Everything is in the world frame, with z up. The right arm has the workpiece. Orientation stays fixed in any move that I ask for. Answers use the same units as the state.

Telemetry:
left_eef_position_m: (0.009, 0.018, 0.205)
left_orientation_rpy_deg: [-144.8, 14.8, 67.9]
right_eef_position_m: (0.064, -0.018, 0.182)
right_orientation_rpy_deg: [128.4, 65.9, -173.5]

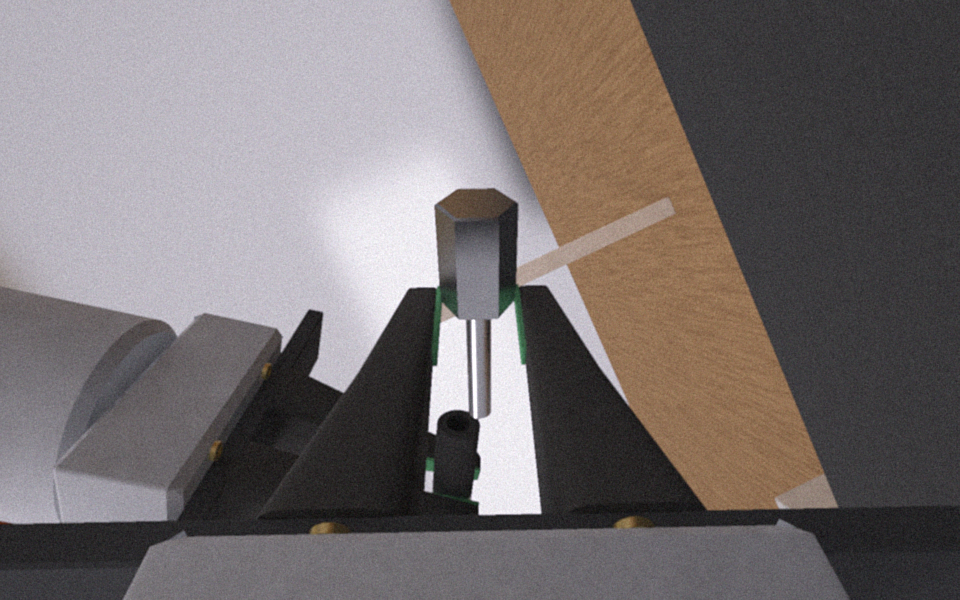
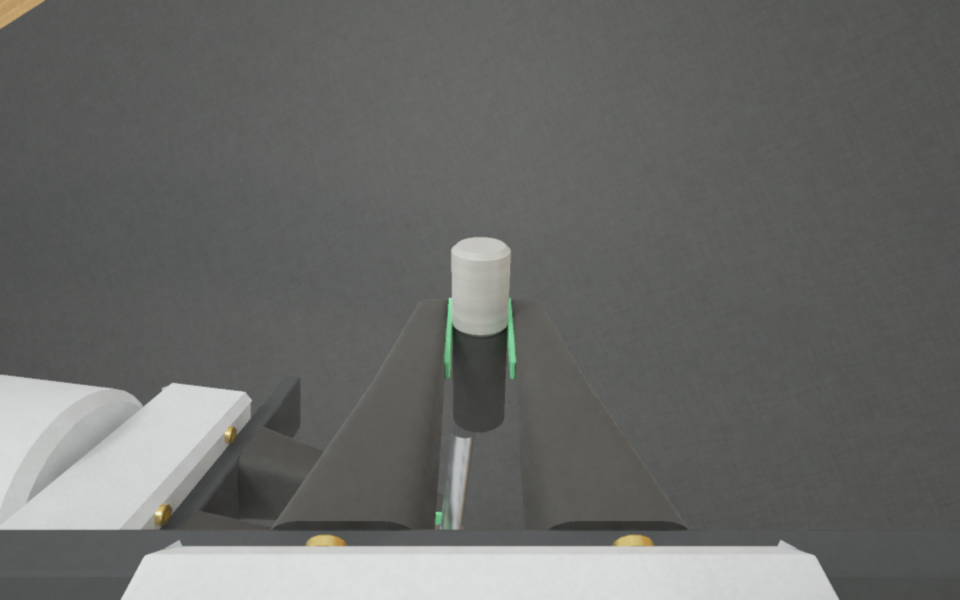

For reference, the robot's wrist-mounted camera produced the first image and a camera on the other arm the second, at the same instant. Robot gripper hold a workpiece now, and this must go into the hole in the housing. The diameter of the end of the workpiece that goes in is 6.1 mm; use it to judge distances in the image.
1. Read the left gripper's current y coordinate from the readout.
0.018 m
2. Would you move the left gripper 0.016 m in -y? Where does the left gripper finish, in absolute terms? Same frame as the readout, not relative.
(0.009, 0.002, 0.205)
